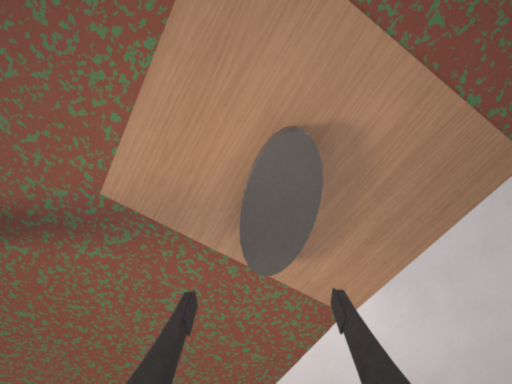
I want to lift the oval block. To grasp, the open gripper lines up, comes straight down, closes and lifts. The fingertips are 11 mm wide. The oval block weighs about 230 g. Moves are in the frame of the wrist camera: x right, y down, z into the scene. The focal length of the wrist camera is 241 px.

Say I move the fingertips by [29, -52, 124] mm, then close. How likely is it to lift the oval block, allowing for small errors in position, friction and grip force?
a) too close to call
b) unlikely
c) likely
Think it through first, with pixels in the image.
Open fingertips: [255, 193] and [321, 191]
Their height above the table: 12 mm
Way in: a finger hits the oval block at [254, 194].
Answer: b

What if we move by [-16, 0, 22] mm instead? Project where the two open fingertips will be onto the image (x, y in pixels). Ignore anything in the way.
[178, 281] and [291, 279]

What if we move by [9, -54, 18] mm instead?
[219, 191] and [336, 188]
